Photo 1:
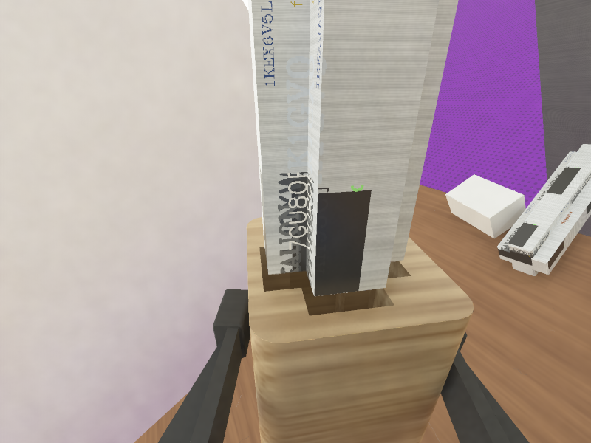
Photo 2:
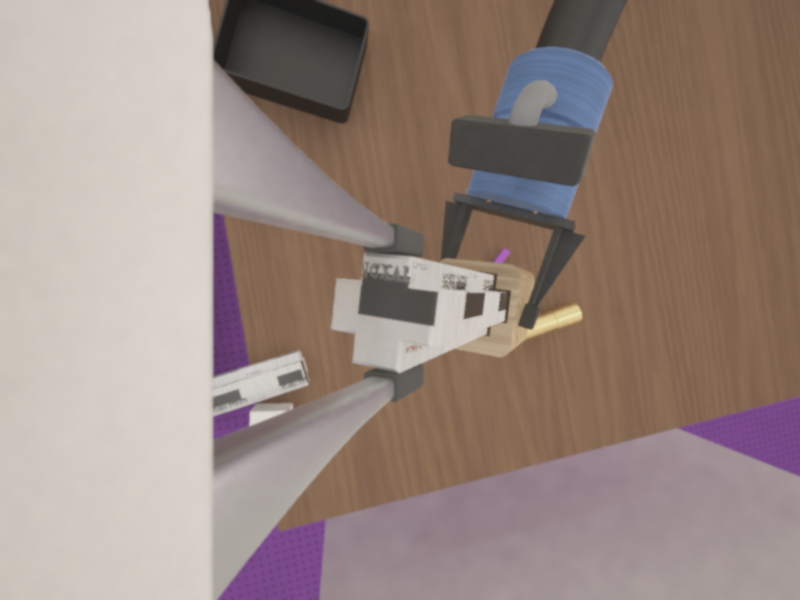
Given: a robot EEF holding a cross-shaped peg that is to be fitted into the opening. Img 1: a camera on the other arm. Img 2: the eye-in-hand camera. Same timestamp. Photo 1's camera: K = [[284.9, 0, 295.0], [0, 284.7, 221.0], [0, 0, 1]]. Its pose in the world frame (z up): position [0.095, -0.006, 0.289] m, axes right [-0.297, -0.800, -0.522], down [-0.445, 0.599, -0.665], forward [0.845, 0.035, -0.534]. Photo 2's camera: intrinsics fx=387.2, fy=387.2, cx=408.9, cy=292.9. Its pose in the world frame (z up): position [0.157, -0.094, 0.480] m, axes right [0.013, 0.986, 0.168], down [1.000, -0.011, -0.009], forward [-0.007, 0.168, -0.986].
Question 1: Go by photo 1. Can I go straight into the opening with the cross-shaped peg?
Yes. It's lined up and straight, so push it straight in.
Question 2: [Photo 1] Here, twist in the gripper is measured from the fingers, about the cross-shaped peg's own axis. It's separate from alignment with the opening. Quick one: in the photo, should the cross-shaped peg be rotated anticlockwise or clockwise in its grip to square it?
It should be rotated anticlockwise in its grip.
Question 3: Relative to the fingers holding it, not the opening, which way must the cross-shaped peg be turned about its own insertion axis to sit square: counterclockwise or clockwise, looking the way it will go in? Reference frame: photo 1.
Counterclockwise
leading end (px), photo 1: (329,252)
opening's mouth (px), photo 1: (329,260)
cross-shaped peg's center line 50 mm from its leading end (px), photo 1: (340,68)
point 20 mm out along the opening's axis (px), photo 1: (334,202)
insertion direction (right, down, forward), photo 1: [-0.01, 0.89, 0.46]
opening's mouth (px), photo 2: (477,302)
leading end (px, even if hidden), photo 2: (476,302)
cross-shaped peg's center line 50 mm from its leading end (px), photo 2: (455,304)
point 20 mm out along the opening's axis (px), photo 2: (469,303)
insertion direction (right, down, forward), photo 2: [0.40, 0.00, 0.92]
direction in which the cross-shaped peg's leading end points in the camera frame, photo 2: [0.39, 0.00, 0.92]
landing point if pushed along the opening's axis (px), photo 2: (478,302)
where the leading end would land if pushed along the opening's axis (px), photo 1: (328,260)
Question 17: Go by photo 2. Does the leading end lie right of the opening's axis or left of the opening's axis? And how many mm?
right, 0.4 mm
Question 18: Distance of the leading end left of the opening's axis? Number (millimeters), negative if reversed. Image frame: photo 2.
-0.4
